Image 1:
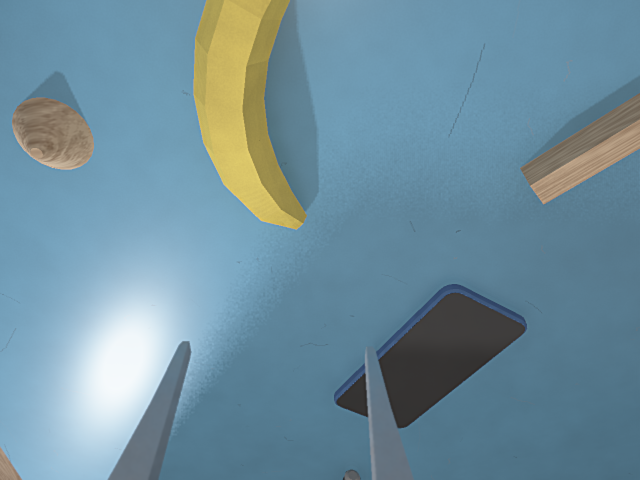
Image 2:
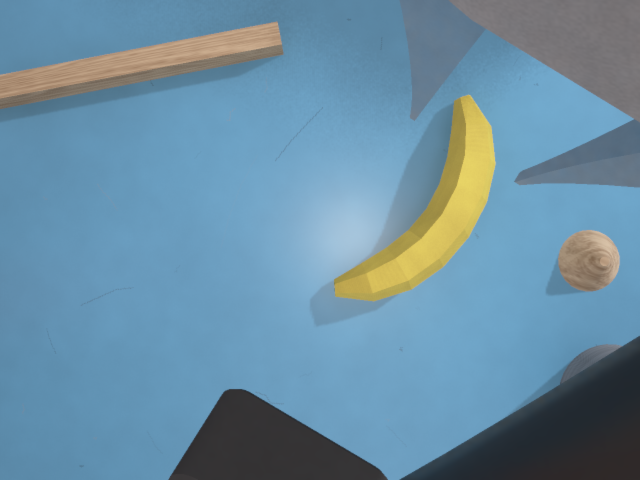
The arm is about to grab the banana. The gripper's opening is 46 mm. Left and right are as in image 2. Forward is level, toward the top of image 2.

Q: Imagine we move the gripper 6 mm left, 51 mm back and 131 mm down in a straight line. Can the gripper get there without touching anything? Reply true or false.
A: true
